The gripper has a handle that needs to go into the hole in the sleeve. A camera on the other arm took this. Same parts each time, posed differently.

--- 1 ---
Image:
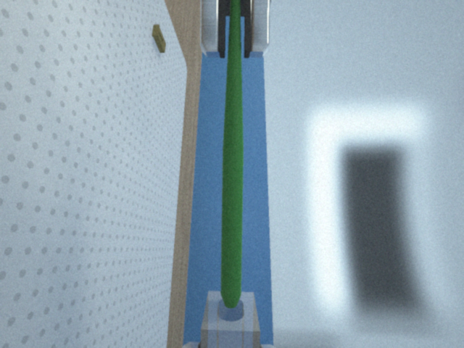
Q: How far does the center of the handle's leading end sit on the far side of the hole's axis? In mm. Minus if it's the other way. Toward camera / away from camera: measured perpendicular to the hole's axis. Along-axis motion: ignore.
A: 0.0
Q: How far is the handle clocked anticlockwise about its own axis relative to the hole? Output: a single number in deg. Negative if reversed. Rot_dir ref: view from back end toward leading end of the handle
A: 0
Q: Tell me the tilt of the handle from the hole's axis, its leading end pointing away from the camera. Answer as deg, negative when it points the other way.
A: 0
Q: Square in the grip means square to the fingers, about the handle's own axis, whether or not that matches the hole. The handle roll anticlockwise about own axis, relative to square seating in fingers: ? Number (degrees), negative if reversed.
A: 0

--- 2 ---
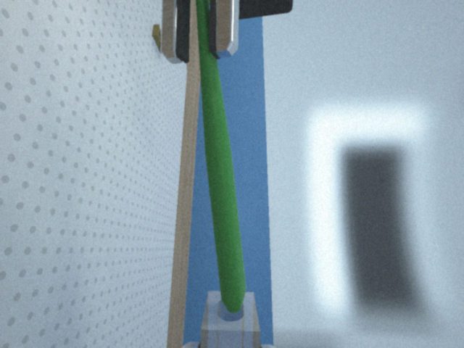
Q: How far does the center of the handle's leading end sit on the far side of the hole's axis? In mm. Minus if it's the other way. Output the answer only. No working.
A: -1.4
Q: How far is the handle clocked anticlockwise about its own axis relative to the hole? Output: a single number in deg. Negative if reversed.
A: -16
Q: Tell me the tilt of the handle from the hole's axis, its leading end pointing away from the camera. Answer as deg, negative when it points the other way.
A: 0
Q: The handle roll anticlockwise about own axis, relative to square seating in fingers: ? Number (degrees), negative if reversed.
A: 0

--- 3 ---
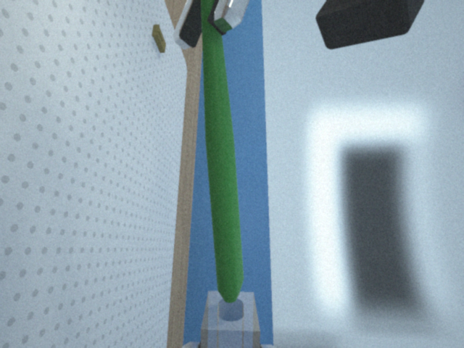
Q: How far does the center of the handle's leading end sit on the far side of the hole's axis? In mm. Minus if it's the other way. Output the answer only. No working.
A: -2.4
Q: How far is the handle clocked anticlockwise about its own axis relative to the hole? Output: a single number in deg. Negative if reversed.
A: -19
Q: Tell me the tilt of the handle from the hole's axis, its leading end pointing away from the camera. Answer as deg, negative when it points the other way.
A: 4
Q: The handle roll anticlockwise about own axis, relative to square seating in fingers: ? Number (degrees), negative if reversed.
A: 30

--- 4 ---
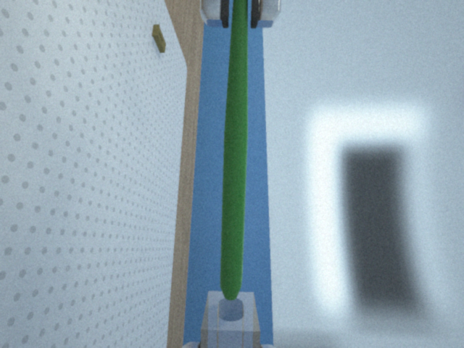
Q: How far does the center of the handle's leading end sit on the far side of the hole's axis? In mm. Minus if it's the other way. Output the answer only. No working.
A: -2.6
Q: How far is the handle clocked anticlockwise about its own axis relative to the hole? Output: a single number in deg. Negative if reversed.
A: -5
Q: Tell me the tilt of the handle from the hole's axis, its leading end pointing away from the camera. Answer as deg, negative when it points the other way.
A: 5
